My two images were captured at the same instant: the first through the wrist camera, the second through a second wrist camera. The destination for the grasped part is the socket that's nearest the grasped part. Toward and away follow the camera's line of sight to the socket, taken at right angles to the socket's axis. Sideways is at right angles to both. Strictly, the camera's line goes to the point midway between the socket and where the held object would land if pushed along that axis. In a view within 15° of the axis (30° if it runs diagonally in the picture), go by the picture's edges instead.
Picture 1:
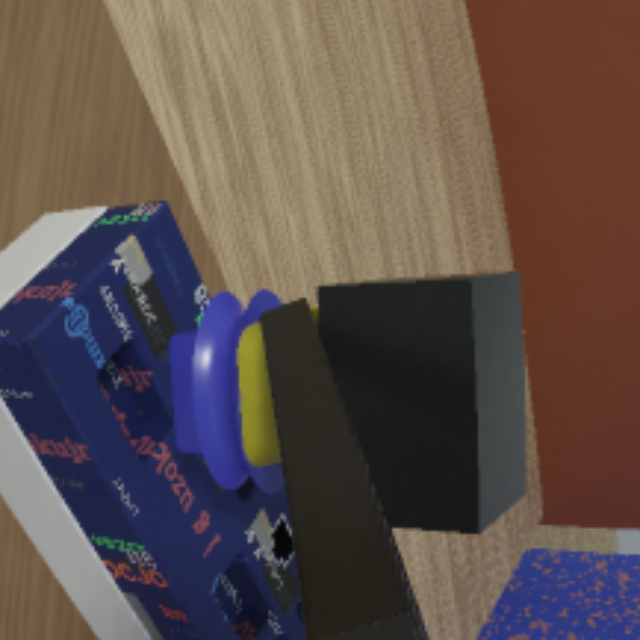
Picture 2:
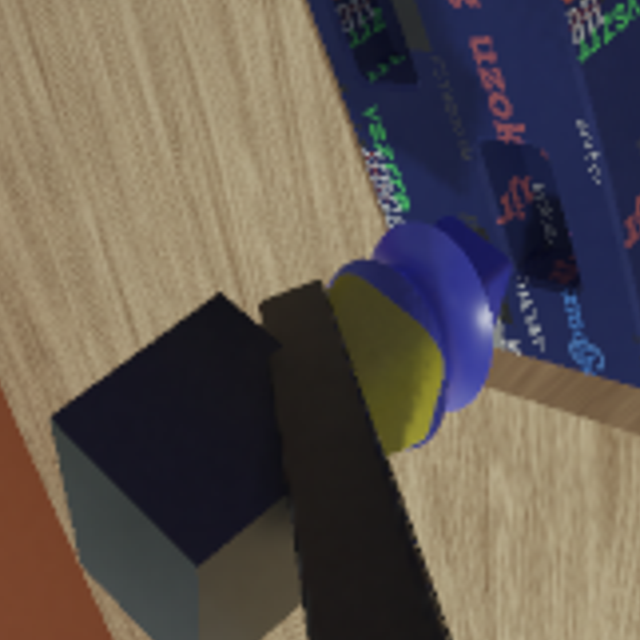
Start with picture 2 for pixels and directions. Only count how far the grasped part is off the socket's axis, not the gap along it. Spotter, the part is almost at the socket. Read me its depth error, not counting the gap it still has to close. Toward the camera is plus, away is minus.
-2.6 mm

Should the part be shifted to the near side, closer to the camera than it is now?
Yes

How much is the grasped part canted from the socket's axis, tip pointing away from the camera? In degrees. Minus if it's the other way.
0

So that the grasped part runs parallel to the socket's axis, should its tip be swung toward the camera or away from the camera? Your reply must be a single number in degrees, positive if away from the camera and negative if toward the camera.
0

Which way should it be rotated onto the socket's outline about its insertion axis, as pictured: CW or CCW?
CCW

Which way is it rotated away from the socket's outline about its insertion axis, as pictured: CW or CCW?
CW

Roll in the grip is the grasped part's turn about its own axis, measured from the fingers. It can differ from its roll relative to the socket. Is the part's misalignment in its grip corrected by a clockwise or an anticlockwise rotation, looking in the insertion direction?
Anticlockwise
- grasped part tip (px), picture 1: x=190, y=390
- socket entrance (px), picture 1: x=139, y=402
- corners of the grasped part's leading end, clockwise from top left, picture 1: x=168, y=337, x=204, y=331, x=212, y=440, x=176, y=451
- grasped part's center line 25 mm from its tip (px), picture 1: x=292, y=393
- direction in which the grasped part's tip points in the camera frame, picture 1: [-0.79, 0.05, 0.61]
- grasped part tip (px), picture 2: x=468, y=286
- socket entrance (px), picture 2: x=527, y=217
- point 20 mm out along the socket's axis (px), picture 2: x=448, y=286
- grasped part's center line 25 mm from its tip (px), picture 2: x=357, y=380
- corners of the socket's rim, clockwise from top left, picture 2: x=472, y=141, x=541, y=150, x=579, y=292, x=513, y=277
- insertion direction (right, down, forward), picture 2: [0.75, -0.53, 0.40]
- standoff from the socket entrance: 15.4 mm
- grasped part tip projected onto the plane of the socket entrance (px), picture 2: x=527, y=233
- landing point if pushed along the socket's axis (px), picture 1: x=136, y=388

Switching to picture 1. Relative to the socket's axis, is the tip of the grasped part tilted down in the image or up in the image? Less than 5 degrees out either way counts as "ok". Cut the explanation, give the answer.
ok
